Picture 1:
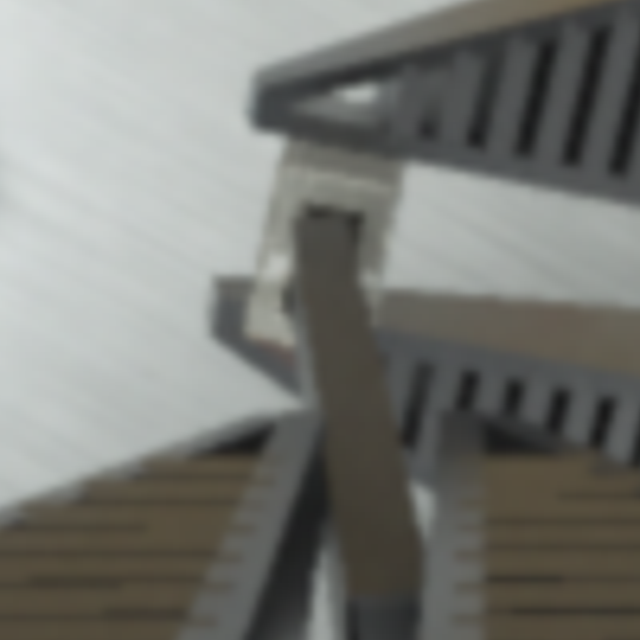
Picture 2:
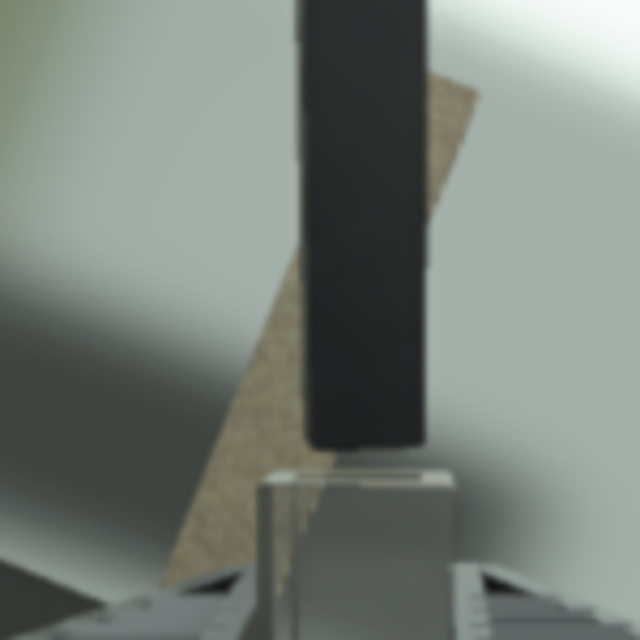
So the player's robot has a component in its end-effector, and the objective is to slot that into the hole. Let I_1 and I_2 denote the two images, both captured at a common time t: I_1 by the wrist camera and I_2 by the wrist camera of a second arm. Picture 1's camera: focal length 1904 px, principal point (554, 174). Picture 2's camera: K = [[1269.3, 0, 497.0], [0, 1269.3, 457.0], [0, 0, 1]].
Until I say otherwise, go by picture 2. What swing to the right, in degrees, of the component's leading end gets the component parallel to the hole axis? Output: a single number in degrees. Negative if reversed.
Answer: -0.4

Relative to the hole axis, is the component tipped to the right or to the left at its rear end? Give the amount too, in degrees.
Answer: Left, 0.4°

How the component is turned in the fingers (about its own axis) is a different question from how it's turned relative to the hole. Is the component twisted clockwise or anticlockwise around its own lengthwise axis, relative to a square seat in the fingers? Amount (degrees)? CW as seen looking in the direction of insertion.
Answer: Clockwise, 0.1°

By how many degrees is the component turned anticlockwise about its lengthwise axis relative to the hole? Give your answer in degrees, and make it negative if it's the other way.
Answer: 12.4

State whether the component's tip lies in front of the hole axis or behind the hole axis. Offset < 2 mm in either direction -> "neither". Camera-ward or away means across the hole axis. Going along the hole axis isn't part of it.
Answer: neither

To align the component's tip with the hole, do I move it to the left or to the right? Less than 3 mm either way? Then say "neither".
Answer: neither

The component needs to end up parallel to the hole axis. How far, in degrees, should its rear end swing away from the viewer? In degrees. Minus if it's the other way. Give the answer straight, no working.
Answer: 8.2

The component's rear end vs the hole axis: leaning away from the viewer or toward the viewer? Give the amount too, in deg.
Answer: Toward, 8.2°

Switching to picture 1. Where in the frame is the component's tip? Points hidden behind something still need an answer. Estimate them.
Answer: (318, 269)

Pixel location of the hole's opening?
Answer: (321, 265)

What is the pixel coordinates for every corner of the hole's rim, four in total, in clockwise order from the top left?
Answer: (300, 199), (366, 213), (341, 329), (276, 316)

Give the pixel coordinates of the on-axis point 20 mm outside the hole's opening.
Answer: (297, 355)

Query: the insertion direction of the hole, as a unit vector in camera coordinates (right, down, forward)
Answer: [-0.04, -0.26, 0.97]

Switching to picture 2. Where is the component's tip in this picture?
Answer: (364, 445)

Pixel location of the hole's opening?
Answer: (359, 476)

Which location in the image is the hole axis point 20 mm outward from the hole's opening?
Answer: (359, 211)

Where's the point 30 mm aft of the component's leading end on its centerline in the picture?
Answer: (361, 33)

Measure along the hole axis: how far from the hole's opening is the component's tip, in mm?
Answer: 2.4 mm

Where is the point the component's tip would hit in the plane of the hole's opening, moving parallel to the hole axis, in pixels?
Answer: (364, 476)

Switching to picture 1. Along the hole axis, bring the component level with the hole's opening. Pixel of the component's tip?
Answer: (321, 260)
